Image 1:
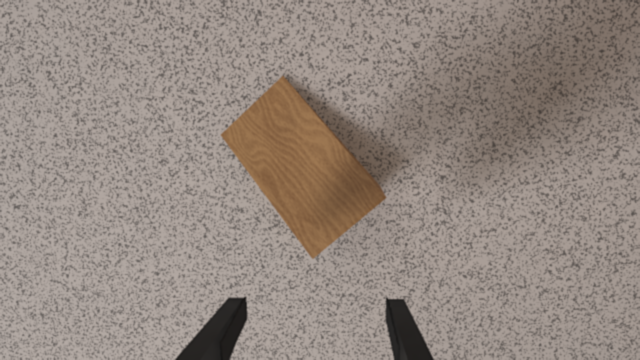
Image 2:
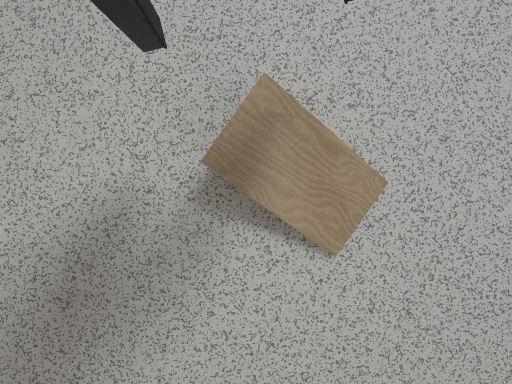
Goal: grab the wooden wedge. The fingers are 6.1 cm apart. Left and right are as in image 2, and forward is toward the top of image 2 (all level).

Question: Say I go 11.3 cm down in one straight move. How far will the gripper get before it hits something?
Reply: About 9.6 cm
